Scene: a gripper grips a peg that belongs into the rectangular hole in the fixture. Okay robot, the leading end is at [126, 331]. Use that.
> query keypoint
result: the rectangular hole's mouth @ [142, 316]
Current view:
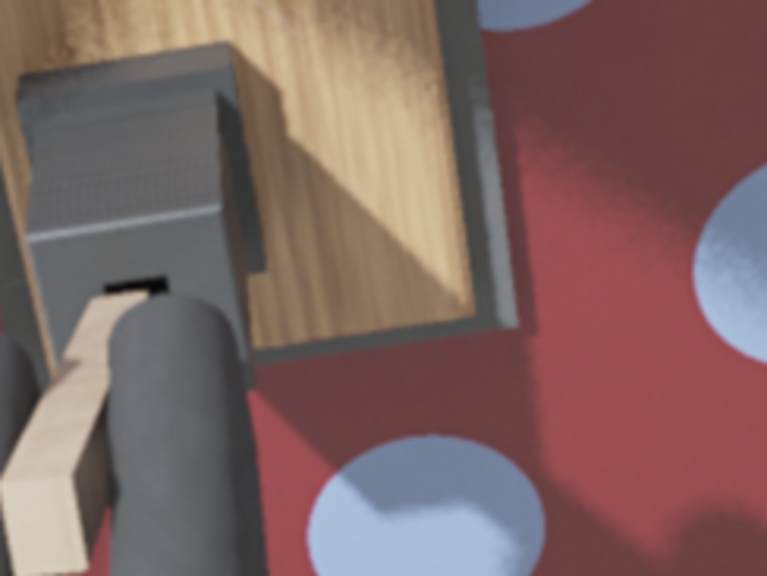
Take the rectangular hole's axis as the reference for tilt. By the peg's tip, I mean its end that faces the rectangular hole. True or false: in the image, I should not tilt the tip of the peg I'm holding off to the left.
False
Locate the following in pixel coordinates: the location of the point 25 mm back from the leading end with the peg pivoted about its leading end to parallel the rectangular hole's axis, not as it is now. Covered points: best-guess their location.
[122, 483]
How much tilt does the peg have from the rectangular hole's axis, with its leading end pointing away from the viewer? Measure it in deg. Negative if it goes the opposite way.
15
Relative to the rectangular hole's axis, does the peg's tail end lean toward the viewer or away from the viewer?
Toward
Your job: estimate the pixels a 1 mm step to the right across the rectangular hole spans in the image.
10.6
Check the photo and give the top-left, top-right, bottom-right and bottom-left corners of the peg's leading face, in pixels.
[92, 299], [146, 291], [159, 363], [105, 370]
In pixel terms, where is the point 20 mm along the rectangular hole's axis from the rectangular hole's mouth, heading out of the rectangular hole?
[141, 433]
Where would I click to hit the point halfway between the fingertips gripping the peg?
[84, 406]
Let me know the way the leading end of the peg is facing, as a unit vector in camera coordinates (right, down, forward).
[0.13, -0.21, 0.97]
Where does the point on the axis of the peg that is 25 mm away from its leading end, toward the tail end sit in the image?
[92, 410]
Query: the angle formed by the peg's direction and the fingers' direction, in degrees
25
